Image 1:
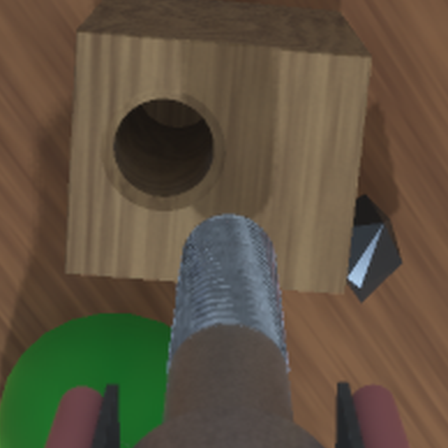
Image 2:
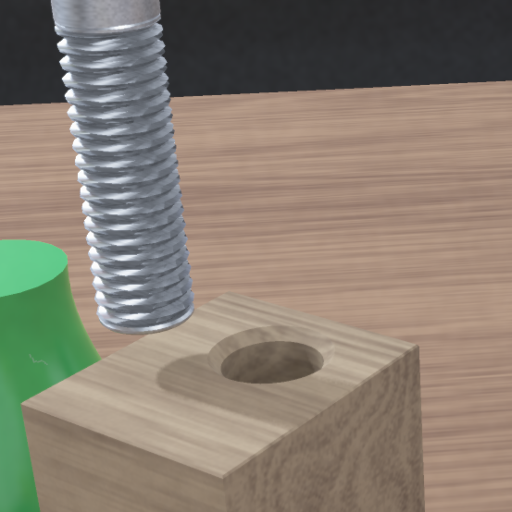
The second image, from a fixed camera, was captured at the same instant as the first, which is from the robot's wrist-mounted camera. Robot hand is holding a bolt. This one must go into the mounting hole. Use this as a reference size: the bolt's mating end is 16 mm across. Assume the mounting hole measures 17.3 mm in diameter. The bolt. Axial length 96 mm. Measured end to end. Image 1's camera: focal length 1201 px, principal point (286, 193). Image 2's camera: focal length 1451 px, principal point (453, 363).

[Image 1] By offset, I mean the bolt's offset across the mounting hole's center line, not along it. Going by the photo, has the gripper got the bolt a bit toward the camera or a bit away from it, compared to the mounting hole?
A bit away from the camera, 15.0 mm.
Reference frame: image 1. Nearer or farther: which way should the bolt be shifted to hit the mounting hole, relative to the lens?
Nearer
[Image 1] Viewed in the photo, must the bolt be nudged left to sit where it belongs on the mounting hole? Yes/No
Yes
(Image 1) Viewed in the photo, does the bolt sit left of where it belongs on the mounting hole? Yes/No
No
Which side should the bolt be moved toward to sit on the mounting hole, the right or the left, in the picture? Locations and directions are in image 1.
left
